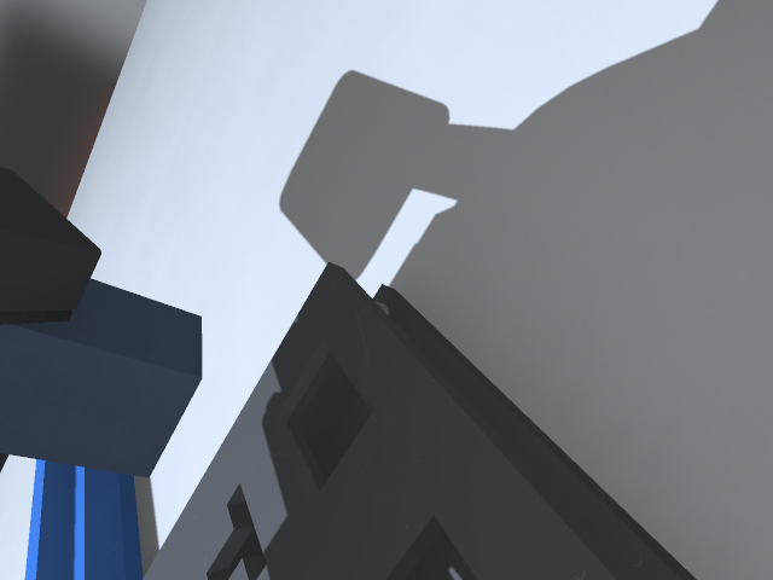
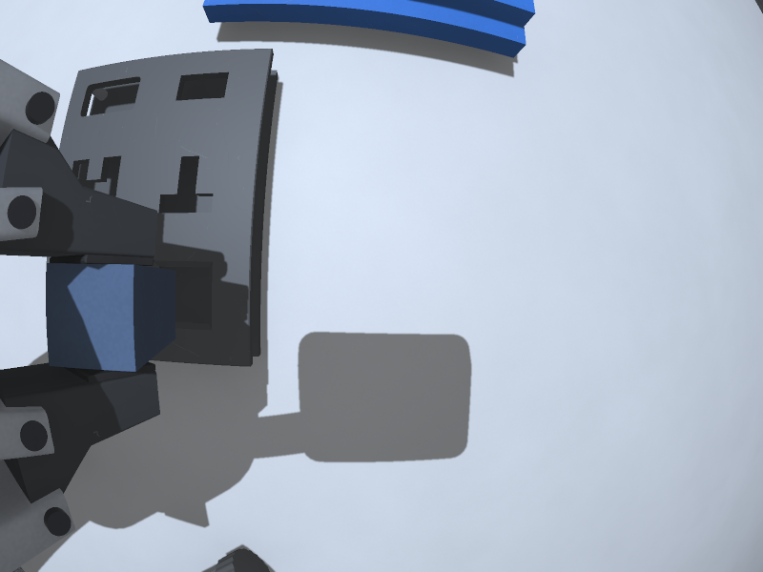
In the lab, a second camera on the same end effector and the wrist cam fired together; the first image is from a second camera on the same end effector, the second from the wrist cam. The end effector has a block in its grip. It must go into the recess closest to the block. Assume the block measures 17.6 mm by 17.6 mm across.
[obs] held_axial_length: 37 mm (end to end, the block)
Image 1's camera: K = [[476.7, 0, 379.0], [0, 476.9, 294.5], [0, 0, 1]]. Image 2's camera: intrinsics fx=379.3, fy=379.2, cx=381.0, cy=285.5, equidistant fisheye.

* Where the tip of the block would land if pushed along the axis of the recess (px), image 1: (320, 412)
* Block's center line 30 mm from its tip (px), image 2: (102, 313)
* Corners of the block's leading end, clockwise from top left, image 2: (114, 269), (176, 270), (175, 338), (114, 336)
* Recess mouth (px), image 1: (317, 417)
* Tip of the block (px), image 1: (177, 391)
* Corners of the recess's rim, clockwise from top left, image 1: (323, 349), (364, 411), (311, 491), (279, 421)
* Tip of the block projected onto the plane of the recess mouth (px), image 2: (180, 298)
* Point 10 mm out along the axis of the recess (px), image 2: (169, 296)
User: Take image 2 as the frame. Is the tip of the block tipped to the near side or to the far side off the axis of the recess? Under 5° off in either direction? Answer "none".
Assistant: Far side
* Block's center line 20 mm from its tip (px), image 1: (24, 351)
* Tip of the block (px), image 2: (144, 303)
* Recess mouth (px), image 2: (180, 295)
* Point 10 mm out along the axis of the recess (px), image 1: (272, 410)
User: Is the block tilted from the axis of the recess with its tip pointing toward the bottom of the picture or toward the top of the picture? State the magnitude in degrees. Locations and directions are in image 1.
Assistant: Down, 6°
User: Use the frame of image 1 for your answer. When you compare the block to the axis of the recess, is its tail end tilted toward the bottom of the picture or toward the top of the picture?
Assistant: Up
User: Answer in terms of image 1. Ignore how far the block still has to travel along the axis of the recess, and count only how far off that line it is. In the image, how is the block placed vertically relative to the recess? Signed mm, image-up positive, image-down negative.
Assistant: +1 mm
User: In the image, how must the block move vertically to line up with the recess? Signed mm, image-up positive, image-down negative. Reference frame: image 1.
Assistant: -1 mm
